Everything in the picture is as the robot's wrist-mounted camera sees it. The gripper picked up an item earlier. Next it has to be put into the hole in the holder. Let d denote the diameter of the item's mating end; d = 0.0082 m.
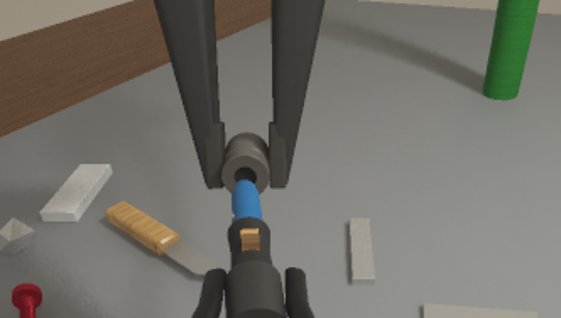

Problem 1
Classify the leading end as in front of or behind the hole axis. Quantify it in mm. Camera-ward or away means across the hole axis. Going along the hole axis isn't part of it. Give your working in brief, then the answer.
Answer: Leading end at (244, 189), hole at (245, 177)
Gap along the axis ≈ 14.7 mm
Pushed straight in, it lands at (246, 171)
Its miss has a component of 5.7 px toward the viewer
Scale that way ≈ 2.31 px/mm
Offset = 5.7 / 2.31 = 2.5 mm
Answer: 2.5 mm in front
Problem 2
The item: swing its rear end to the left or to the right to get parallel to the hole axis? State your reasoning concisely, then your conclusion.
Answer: Leading end at (244, 189)
50 mm back along its center line: (252, 276)
If it were straight, that would be at (237, 269)
The difference has a component of 15.5 px to the right
At about 3.41 px/mm, that's 15.5 / 3.41 = 4.5 mm
Its rear end leans asin(4.5 / 50) = 5° that way, so its leading end points to the left
Answer: left
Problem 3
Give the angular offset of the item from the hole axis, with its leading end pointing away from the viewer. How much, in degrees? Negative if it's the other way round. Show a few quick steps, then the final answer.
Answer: Leading end at (244, 189)
50 mm back along its center line: (252, 276)
If it were straight, that would be at (237, 269)
The difference has a component of 5.9 px away from the viewer
At about 2.71 px/mm, that's 5.9 / 2.71 = 2.2 mm
Its rear end leans asin(2.2 / 50) = 3° that way, so its leading end points toward the viewer
Answer: -3
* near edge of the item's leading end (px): (245, 180)
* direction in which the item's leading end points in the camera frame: [-0.11, -0.66, 0.74]
